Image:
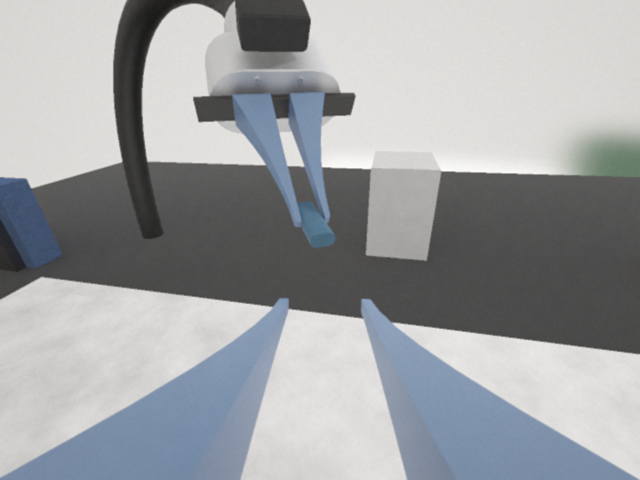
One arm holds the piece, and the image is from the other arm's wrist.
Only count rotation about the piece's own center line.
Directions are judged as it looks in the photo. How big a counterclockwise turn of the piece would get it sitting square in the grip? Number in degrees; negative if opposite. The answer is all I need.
0

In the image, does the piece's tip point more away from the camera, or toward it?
toward
